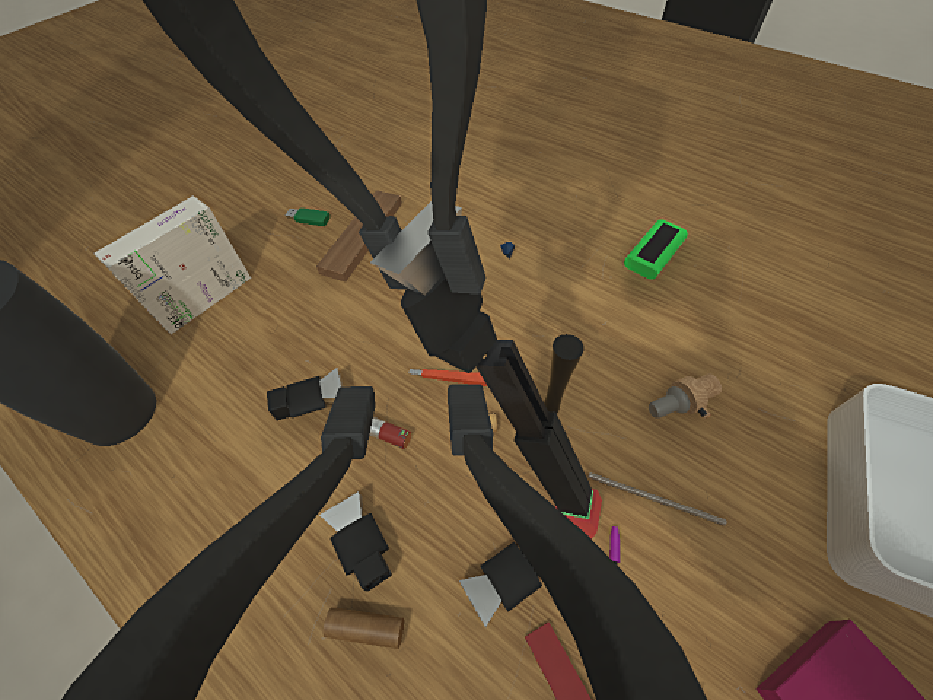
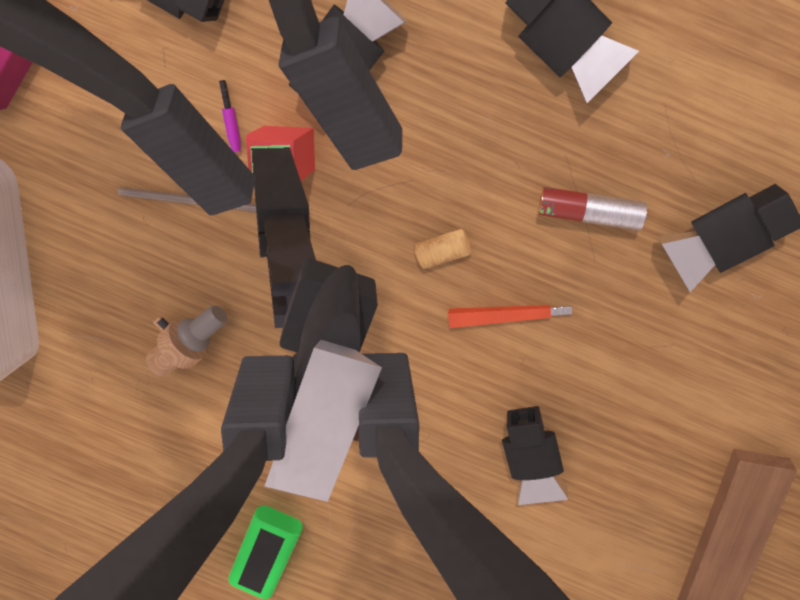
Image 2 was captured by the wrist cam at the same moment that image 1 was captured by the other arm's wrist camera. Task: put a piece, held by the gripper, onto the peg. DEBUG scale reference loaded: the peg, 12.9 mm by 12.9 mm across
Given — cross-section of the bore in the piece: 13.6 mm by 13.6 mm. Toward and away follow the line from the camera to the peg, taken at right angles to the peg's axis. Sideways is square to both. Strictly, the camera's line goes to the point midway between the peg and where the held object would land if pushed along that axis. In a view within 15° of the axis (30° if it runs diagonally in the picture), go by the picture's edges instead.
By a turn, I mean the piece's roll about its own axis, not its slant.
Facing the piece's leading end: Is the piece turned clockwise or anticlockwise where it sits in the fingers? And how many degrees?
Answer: 20° anticlockwise
